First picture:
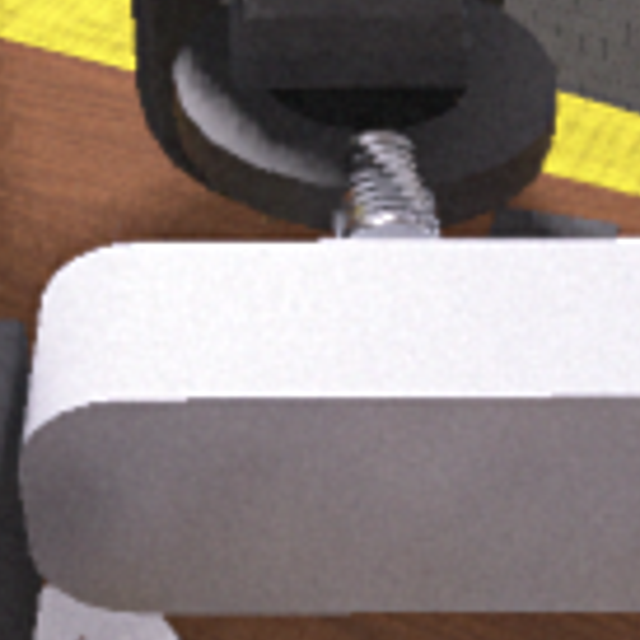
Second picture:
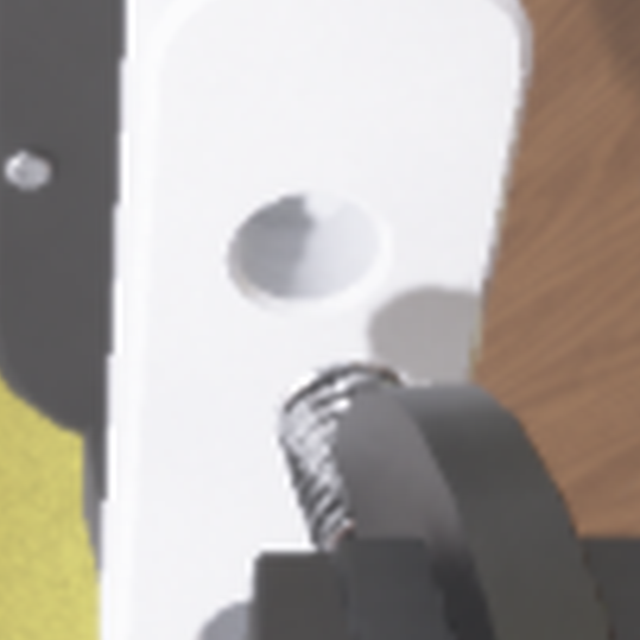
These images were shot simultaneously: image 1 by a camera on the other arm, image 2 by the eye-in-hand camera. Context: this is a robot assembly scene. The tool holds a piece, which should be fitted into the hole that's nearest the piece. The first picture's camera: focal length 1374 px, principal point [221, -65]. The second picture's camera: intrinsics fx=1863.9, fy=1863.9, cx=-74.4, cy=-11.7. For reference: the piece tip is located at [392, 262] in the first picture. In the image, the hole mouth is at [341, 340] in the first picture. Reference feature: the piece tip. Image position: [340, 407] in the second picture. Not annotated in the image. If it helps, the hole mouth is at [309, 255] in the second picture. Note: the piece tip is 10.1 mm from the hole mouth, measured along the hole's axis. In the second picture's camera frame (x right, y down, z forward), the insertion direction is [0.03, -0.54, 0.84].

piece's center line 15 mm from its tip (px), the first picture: [375, 161]
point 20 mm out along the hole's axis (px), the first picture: [327, 178]
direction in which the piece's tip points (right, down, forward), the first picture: [0.00, 0.47, -0.88]
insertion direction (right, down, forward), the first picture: [0.00, 0.55, -0.84]
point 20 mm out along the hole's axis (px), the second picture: [354, 456]
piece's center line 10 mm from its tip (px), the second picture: [378, 514]
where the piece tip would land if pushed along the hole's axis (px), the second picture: [319, 310]
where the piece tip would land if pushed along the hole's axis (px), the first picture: [403, 349]
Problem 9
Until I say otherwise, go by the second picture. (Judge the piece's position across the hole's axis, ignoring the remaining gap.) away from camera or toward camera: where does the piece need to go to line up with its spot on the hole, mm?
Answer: toward camera, 6 mm
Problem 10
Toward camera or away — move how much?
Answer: 6 mm toward the camera.
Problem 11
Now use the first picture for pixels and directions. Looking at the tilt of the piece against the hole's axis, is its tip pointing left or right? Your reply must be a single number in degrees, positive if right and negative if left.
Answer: +1
